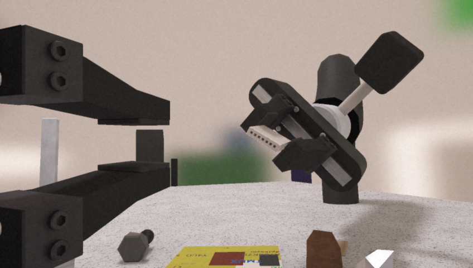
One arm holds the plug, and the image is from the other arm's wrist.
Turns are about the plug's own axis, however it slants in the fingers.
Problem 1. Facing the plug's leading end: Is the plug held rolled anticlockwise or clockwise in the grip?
Anticlockwise
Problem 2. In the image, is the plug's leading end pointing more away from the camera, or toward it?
Toward
